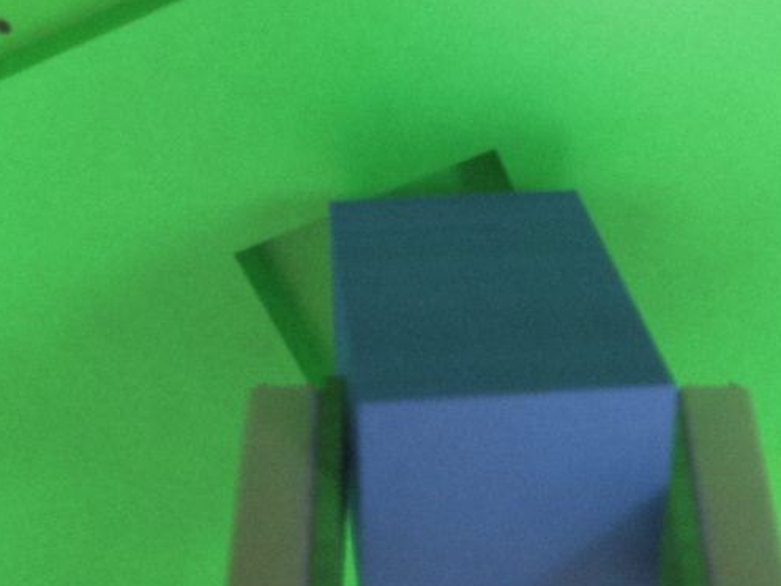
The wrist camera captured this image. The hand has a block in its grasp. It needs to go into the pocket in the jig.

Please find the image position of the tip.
x=452, y=306
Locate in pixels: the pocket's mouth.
x=421, y=316
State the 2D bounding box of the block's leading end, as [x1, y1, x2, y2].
[328, 189, 576, 416]
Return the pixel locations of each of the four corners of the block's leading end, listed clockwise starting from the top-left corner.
x=328, y=200, x=576, y=189, x=565, y=402, x=336, y=416
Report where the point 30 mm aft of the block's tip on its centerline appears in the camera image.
x=502, y=483
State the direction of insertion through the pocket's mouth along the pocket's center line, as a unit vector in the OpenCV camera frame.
[0.02, -0.53, 0.85]
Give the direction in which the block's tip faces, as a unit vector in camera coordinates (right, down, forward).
[-0.11, -0.48, 0.87]
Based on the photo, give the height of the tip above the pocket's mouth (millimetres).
6.3 mm
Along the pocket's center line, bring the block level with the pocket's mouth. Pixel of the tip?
x=452, y=273
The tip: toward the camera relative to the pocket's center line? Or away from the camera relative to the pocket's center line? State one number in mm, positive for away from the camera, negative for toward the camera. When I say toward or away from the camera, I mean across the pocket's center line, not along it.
-4.9
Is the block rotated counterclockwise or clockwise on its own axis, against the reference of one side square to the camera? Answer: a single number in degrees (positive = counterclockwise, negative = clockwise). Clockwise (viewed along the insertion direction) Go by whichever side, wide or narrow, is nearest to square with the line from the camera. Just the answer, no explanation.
-14
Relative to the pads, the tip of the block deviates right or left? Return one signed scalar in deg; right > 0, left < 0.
-6
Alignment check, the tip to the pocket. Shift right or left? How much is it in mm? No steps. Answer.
left, 3.0 mm
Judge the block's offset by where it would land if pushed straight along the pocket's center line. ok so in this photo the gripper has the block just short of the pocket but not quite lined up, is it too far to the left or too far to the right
too far to the right
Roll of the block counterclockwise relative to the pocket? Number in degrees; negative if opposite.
-24
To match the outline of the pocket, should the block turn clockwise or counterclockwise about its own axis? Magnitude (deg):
counterclockwise, 24°
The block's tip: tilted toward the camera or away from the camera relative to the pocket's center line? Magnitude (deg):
away, 3°
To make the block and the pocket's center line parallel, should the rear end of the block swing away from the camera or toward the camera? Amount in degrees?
away, 3°
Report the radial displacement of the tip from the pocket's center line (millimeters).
5.8 mm
